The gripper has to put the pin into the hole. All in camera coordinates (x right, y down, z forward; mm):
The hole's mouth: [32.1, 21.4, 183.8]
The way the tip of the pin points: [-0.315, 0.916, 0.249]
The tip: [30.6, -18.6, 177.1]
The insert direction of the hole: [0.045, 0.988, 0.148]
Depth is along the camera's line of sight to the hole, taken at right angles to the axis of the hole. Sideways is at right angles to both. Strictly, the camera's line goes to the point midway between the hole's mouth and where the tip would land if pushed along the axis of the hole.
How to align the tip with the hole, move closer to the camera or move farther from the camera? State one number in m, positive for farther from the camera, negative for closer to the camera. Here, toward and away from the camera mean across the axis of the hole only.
+0.001

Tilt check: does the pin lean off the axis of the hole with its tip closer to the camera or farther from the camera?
Farther

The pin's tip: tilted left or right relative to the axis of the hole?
Left
